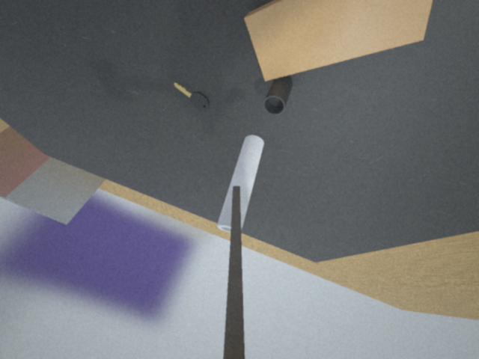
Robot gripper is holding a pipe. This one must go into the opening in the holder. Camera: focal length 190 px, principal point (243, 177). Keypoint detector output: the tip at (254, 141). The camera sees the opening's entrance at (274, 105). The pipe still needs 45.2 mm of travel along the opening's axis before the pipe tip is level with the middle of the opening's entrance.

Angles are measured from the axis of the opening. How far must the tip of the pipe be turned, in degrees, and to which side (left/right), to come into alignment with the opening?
5 degrees, right

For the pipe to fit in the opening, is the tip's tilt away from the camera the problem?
No

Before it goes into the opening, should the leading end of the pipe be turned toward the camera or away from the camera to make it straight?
away

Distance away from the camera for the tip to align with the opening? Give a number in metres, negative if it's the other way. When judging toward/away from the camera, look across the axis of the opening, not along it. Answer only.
-0.0065

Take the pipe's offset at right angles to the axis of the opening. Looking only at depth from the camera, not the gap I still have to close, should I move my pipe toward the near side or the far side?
Toward the near side.
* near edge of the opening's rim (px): (277, 97)
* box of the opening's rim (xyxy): [264, 97, 283, 114]
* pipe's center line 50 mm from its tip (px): (239, 194)
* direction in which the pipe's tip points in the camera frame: [0.25, -0.86, 0.45]
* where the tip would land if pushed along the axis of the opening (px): (267, 109)
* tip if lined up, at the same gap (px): (260, 138)
